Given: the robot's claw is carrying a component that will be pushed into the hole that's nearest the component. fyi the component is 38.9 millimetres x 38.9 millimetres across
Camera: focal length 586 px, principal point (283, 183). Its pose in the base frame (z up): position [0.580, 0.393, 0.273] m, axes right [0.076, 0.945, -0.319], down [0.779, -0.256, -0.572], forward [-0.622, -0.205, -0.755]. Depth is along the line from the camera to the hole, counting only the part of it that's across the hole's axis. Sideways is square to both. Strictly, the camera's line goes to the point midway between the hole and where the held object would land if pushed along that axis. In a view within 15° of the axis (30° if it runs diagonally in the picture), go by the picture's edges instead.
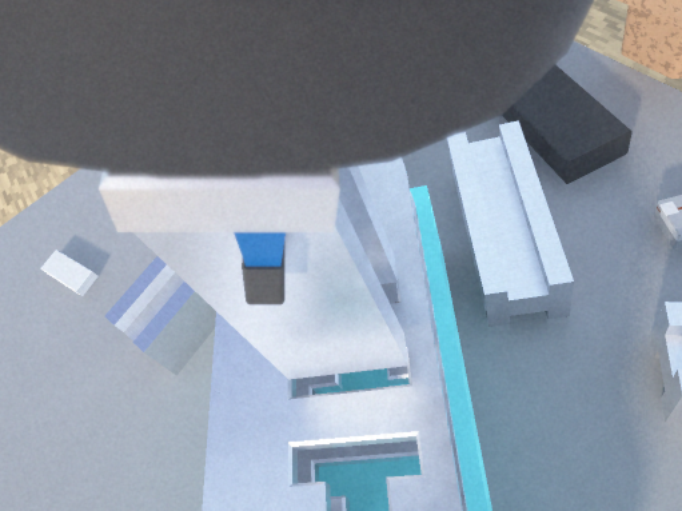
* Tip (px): (343, 315)
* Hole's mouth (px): (344, 332)
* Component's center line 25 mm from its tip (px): (322, 283)
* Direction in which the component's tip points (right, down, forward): [0.33, 0.56, 0.76]
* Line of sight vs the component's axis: 27°
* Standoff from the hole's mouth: 0.008 m
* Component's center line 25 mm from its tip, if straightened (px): (323, 282)
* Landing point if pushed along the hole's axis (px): (348, 324)
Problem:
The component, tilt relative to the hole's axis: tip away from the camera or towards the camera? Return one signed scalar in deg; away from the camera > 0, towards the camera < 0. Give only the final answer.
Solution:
0
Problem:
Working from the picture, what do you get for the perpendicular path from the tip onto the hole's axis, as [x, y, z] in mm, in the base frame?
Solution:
[2.6, -2.0, 0.0]
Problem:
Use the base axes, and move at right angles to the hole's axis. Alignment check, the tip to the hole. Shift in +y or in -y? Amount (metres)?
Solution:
0.002 m -y
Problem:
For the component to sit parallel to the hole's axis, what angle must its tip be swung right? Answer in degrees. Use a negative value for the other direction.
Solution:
-1
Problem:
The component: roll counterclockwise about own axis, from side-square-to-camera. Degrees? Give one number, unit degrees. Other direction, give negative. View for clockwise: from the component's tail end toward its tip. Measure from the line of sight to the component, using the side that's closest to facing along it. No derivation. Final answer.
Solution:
-28
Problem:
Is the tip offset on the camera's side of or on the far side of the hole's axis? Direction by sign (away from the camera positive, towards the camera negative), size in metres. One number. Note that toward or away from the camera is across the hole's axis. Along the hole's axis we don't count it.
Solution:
0.002
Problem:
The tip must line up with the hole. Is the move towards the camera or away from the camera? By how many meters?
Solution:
0.002 m towards
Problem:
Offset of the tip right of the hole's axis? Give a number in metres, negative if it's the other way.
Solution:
0.003
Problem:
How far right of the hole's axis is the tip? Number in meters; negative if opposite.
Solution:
0.003
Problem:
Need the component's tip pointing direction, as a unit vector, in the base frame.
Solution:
[-0.01, 0.02, -1.00]
